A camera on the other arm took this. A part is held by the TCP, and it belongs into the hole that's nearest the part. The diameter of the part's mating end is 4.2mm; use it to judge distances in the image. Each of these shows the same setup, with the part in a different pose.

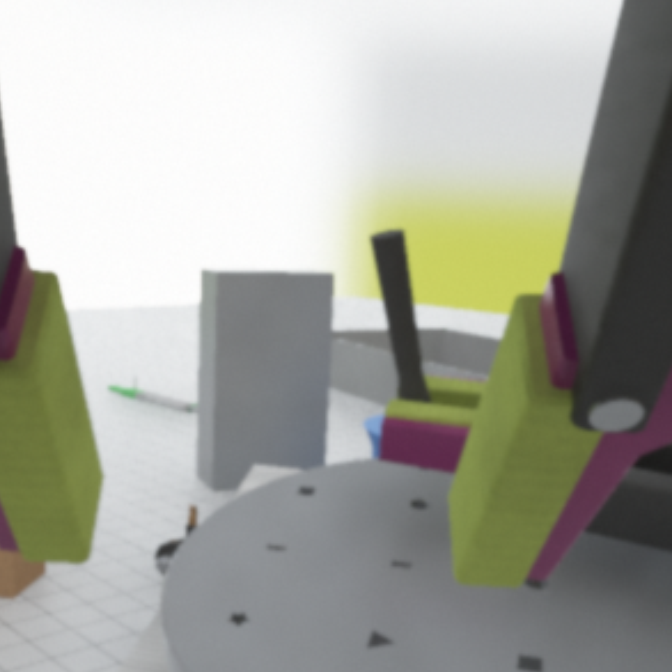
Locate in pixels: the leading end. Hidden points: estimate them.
(426, 467)
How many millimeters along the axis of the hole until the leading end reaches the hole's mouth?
9.9 mm

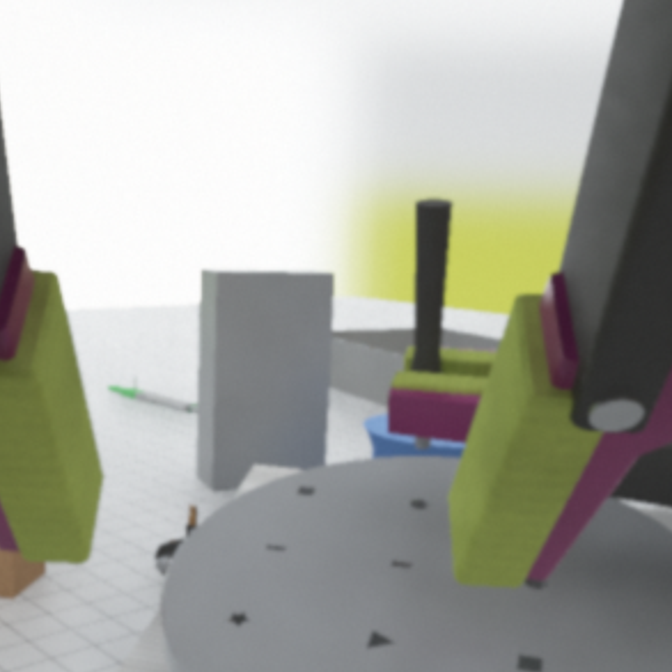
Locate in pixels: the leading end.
(422, 446)
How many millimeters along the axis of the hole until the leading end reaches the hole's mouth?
16.8 mm

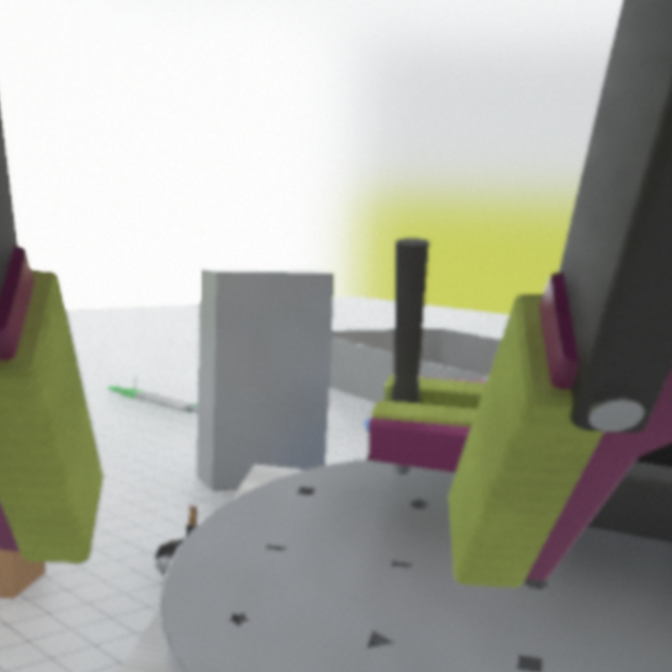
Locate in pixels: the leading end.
(402, 472)
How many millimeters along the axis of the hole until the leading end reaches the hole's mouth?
5.8 mm

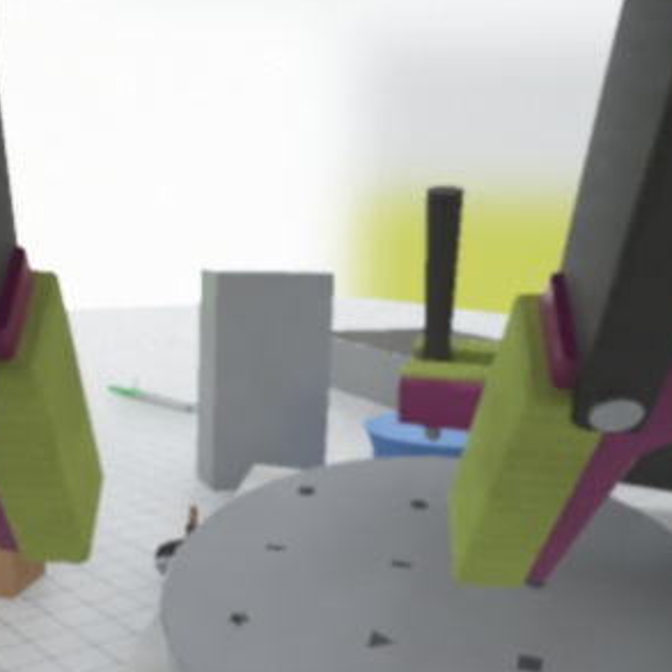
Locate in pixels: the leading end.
(432, 437)
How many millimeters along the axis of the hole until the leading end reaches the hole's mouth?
20.4 mm

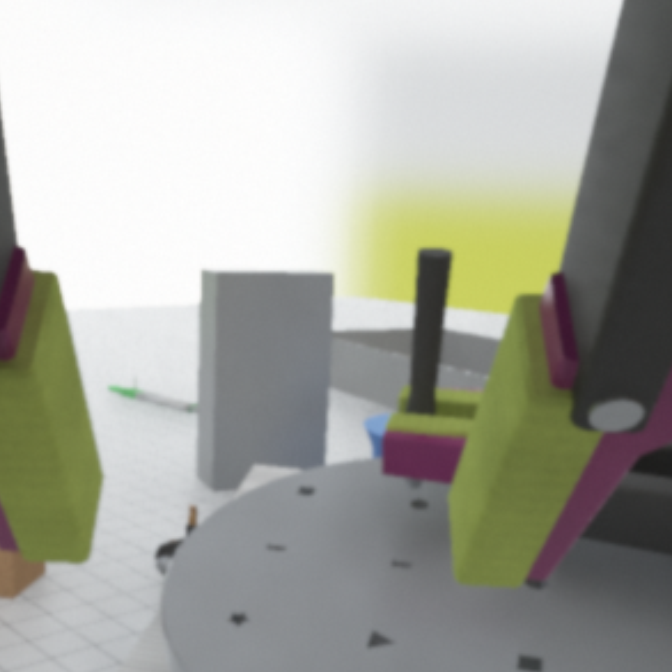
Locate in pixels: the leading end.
(414, 485)
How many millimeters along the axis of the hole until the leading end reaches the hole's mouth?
5.5 mm

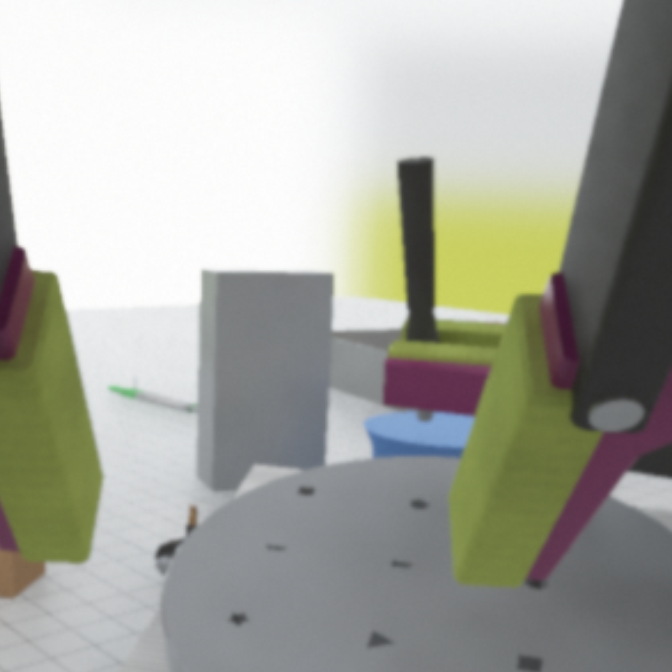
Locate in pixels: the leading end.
(425, 419)
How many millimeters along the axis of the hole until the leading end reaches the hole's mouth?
27.4 mm

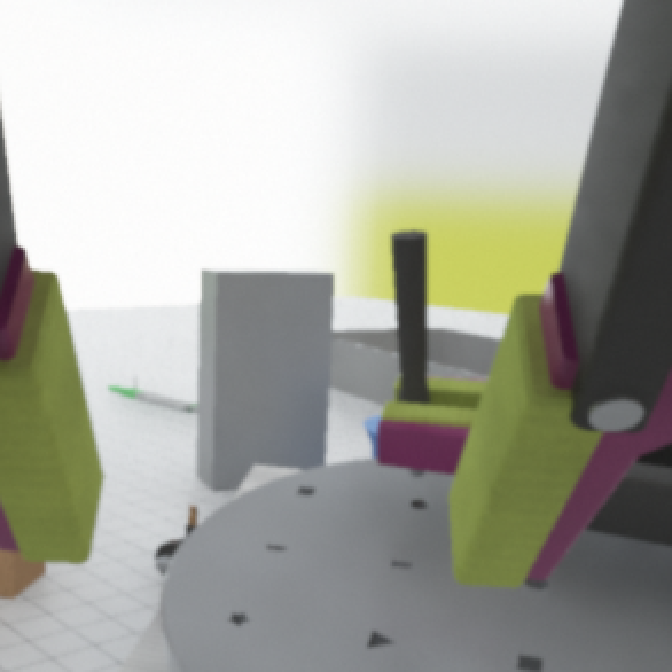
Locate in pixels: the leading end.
(417, 474)
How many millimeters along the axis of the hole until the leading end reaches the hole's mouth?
10.3 mm

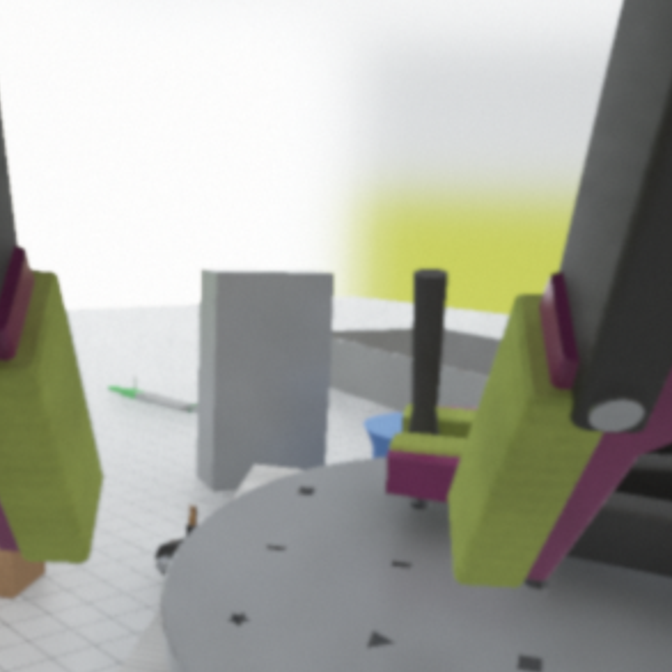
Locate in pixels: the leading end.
(420, 502)
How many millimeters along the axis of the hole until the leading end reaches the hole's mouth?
0.5 mm
